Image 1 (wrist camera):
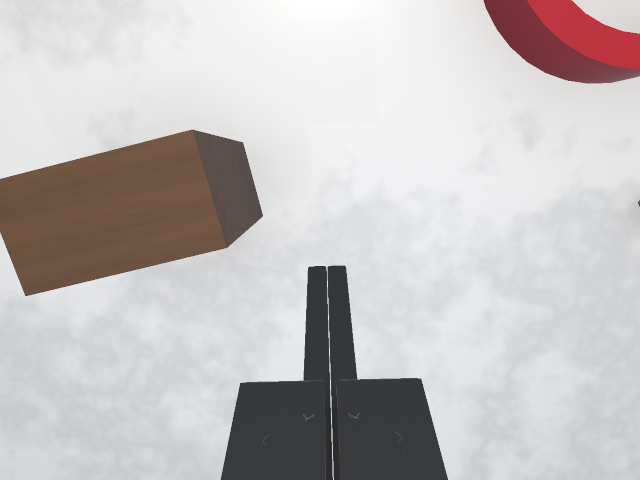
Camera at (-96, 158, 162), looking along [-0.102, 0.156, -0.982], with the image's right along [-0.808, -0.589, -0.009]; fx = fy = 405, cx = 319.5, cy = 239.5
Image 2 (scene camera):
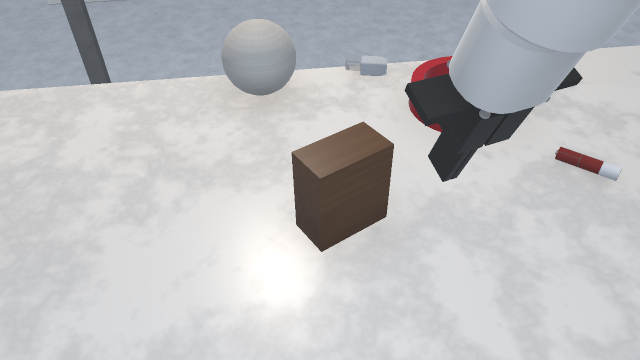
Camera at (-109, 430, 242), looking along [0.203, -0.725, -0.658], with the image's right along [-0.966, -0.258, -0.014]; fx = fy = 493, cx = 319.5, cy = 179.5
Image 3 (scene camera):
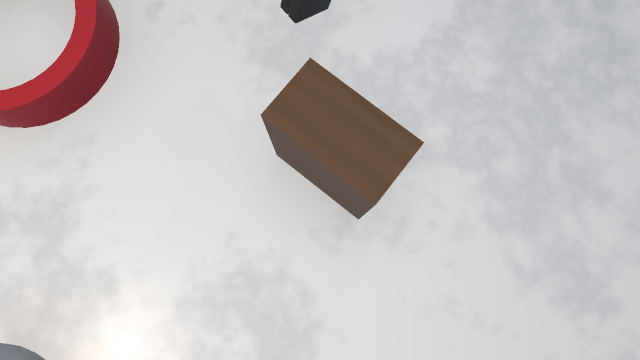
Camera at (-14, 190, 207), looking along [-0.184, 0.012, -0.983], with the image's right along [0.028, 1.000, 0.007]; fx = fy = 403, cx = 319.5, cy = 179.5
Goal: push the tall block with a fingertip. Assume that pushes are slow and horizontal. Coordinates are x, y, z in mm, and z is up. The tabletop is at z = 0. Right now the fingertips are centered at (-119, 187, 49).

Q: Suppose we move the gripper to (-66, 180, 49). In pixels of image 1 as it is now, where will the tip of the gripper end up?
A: (188, 162)

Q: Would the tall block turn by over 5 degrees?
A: Yes.
